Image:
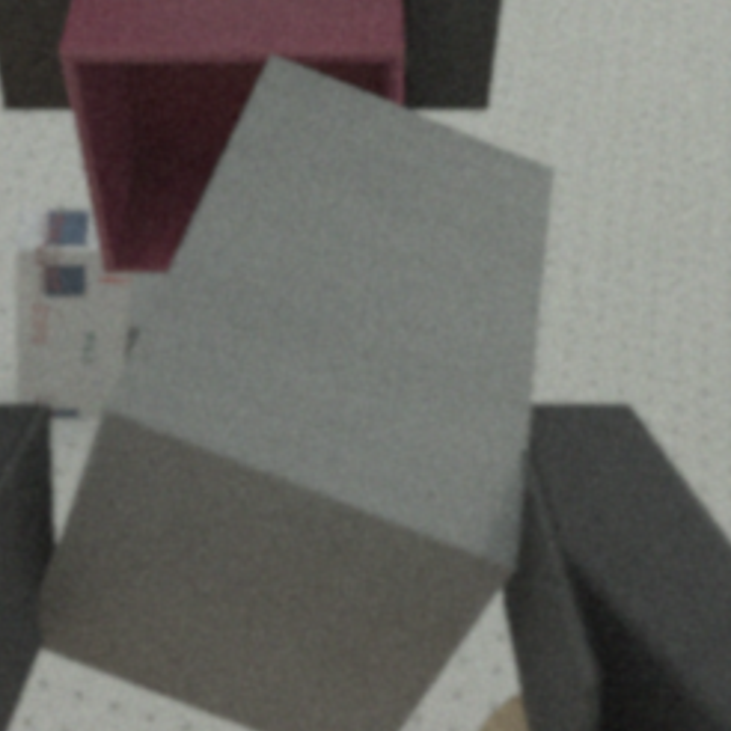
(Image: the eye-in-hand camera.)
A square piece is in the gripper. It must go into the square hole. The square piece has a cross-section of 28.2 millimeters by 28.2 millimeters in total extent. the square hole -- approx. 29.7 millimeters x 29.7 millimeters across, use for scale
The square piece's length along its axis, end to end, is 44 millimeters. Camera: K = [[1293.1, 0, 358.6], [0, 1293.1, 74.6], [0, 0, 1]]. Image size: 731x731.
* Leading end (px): [363, 219]
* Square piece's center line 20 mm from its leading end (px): [321, 362]
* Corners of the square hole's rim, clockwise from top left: [74, 62], [389, 62], [385, 268], [113, 268]
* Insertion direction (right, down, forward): [0.00, -0.66, 0.75]
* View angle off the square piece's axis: 39°
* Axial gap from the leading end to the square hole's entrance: 6.0 mm
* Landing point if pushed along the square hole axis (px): [363, 175]
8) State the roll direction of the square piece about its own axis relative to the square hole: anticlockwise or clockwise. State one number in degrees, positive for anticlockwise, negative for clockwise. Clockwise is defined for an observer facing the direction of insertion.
-18
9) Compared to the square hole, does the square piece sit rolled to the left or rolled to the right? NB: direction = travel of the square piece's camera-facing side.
Right
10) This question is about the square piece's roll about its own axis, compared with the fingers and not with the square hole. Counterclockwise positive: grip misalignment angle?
-19°
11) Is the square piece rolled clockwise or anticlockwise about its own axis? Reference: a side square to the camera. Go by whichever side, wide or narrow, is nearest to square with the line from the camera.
Clockwise
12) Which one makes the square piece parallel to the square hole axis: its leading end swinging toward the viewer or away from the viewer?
Toward
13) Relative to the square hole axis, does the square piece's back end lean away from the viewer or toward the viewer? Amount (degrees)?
9° toward
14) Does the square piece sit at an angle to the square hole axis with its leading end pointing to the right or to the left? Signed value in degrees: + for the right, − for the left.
11
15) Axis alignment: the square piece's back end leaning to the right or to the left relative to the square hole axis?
Left
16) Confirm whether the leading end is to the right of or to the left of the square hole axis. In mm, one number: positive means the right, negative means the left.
12.4
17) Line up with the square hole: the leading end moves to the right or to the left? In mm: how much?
12.4 mm left
